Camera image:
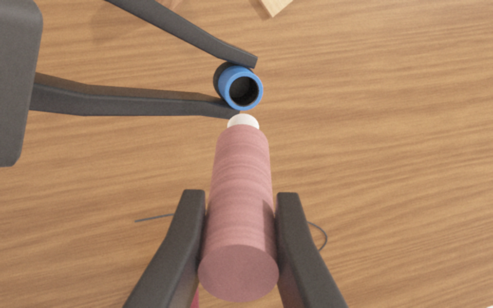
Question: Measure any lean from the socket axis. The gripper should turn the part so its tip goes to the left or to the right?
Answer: So the tip goes to the left.

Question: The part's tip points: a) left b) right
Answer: b

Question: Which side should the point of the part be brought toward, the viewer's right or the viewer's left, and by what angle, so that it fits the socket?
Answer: The viewer's left, 14°

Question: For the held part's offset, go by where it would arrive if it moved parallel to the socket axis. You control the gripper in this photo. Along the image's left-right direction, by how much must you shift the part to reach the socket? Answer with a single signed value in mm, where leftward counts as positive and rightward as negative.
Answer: -8 mm

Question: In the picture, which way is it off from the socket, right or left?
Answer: left

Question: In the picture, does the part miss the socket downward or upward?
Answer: It misses downward in the picture.

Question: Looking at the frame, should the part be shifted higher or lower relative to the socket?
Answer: Higher

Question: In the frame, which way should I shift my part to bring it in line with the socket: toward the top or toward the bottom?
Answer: top

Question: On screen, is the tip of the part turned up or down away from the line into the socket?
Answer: up

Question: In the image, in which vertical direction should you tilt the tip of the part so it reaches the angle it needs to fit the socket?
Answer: Down
